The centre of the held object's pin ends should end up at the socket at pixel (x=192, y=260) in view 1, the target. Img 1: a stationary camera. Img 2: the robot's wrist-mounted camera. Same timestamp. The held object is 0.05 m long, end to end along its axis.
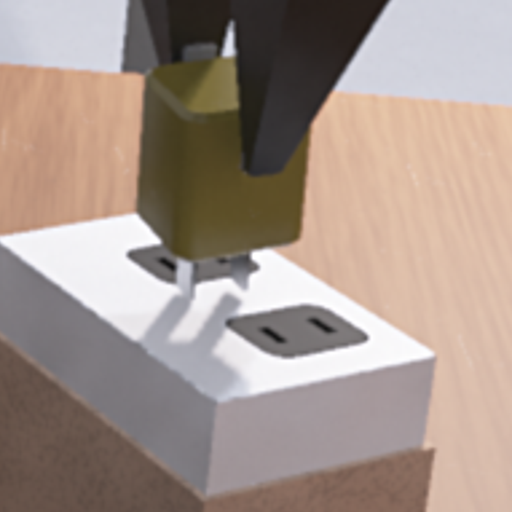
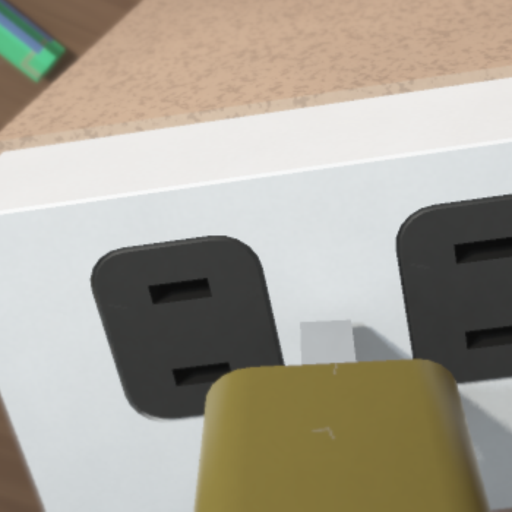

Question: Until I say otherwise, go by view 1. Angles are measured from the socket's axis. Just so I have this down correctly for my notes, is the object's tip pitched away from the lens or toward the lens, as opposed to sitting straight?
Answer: Away

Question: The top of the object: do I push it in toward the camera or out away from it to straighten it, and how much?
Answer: Out away from the camera, 6 degrees

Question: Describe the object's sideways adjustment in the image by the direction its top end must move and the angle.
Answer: Right, 2°

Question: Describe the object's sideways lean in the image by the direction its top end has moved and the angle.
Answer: Left, 2°

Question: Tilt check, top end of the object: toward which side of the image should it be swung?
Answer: Right

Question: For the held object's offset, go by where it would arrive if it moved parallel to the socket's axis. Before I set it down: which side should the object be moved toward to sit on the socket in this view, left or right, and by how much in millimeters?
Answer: Left, 5 millimeters

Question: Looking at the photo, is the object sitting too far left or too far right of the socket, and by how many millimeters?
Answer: Too far right, 5 mm

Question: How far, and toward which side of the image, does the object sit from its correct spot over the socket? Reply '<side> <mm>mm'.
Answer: right 5mm

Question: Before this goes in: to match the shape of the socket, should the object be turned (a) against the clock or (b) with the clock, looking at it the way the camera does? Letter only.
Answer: a

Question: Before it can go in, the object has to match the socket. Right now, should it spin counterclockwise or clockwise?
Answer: counterclockwise

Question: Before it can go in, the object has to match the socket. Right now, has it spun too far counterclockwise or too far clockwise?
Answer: clockwise

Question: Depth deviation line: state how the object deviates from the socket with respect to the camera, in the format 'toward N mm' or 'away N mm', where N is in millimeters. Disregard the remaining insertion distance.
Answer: toward 17 mm

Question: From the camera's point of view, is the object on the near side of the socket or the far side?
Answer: The near side.

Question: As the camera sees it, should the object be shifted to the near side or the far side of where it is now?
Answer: the far side
